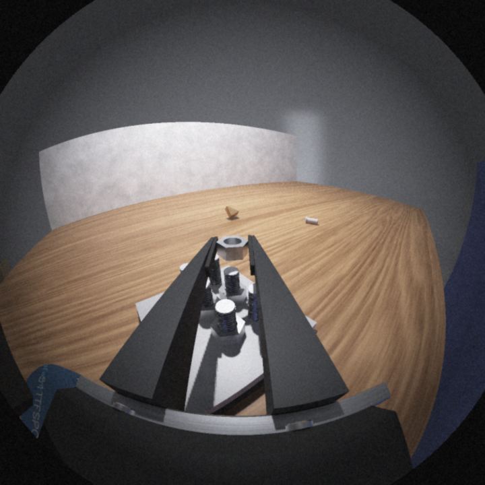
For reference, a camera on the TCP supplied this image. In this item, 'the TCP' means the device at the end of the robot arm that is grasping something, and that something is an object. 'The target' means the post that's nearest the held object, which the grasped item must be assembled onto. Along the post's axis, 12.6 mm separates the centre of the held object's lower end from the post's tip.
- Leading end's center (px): (232, 254)
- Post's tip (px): (231, 270)
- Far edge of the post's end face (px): (230, 266)
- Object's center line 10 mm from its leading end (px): (232, 241)
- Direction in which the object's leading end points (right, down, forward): [-0.01, 0.92, 0.40]
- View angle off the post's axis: 56 degrees
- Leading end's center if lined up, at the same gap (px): (230, 255)
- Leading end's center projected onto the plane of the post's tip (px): (233, 268)

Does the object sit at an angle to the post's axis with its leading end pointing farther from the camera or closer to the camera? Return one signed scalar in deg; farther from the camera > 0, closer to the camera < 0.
-1

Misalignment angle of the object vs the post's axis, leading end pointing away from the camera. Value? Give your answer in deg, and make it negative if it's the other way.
-1
